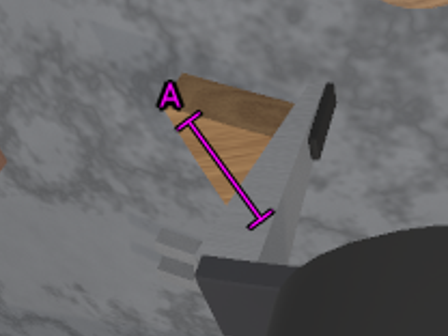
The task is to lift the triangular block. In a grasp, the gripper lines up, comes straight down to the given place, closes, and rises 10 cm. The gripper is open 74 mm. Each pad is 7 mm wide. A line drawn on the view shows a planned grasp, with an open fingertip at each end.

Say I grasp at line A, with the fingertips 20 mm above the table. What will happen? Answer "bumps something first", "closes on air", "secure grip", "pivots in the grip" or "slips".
bumps something first
